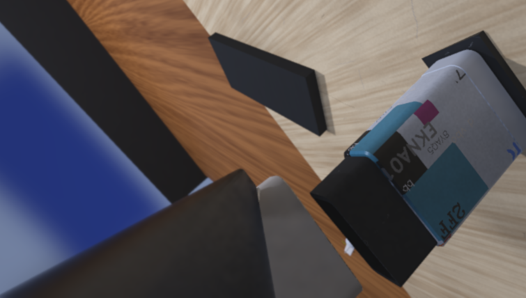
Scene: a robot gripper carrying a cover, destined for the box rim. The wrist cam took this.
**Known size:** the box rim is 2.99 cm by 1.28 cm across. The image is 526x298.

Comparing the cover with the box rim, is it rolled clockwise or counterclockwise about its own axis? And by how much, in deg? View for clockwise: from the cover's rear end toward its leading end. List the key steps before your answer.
Across its leading end, its midline runs from (273, 175) to (352, 283)
Matched to the box rim, that would run from (275, 175) to (348, 281)
So it's rolled about 7° counterclockwise
Answer: 7° counterclockwise

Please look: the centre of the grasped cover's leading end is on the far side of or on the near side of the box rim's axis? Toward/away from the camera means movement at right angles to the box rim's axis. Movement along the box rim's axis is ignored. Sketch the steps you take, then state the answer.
Leading end at (312, 229), box rim at (353, 238)
Gap along the axis ≈ 5.5 mm
Pushed straight on, it lands at (327, 214)
Its miss has a component of 1.8 px to the far side
Scale that way ≈ 0.76 px/mm
Offset = 1.8 / 0.76 = 2.4 mm
Answer: Far side

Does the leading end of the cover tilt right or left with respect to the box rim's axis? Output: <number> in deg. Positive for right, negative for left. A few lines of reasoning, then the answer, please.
Leading end at (312, 229)
10 mm back along its center line: (284, 253)
If it were straight, that would be at (286, 256)
The difference has a component of 3.4 px left
At about 4.02 px/mm, that's 3.4 / 4.02 = 0.8 mm
Its rear end leans asin(0.8 / 10) = 5° that way, so its leading end points right
Answer: 5

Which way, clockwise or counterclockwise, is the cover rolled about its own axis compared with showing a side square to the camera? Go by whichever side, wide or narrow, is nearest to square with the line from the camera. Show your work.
Across its leading end, its midline runs from (273, 175) to (352, 283)
Square to the camera, that would run from (271, 178) to (359, 287)
So it's rolled about 17° clockwise
Answer: Clockwise

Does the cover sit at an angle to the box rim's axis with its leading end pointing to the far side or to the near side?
Far side

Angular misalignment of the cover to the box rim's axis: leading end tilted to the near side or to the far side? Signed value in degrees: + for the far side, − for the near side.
2

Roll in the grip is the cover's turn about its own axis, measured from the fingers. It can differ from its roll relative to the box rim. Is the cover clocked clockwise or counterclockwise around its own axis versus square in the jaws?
Counterclockwise

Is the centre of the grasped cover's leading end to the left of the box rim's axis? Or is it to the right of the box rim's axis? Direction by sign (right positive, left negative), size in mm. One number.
-8.6

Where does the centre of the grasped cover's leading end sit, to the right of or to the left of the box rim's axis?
Left
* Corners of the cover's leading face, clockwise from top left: (267, 176), (281, 174), (369, 295), (338, 274)
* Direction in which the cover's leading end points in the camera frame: [0.79, -0.56, 0.25]
